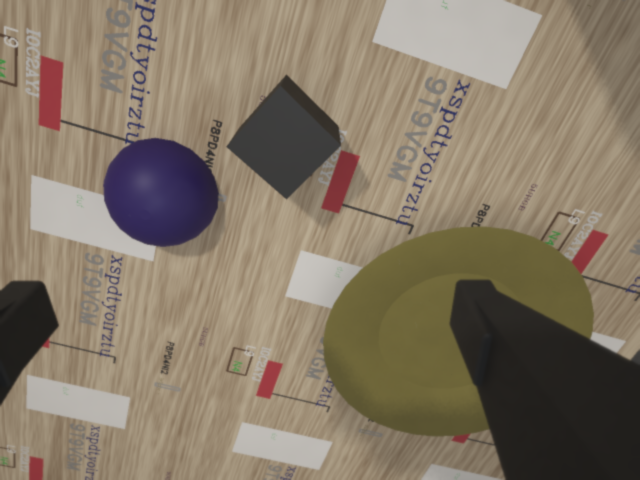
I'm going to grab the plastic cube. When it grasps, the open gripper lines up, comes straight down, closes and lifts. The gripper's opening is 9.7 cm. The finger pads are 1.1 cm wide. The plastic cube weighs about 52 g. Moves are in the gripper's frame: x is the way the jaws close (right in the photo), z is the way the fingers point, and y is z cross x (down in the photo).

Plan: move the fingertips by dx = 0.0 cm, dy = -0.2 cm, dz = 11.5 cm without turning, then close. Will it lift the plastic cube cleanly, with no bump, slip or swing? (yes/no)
no
